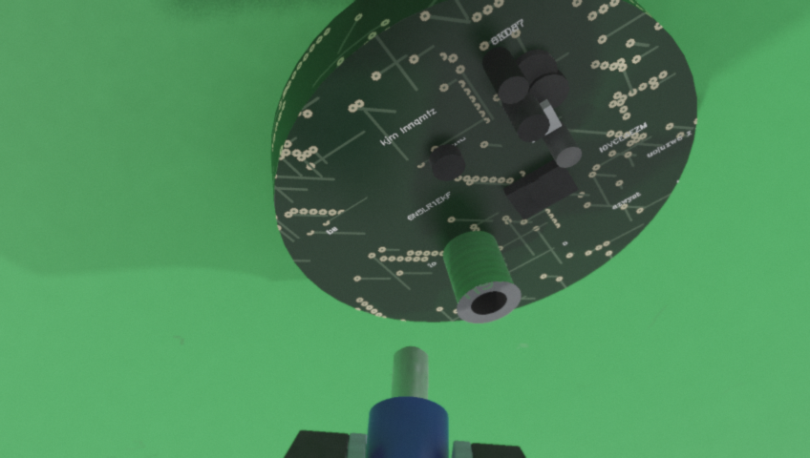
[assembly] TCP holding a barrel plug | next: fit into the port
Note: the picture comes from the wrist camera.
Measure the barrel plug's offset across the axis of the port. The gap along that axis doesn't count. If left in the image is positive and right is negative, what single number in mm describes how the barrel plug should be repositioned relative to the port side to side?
-14.3 mm
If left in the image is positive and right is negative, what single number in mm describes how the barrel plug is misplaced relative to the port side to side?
+14.3 mm
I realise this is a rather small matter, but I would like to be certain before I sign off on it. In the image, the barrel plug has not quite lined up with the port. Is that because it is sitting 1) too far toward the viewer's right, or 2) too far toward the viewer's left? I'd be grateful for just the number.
2
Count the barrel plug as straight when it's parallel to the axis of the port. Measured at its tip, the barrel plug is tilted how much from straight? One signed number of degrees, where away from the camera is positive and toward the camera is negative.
+4°
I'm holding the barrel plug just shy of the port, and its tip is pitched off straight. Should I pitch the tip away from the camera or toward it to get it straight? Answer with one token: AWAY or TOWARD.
TOWARD
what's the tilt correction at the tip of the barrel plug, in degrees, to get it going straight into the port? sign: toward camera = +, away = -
+4°
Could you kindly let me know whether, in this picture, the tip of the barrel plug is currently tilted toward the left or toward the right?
The tip is tilted toward the right.
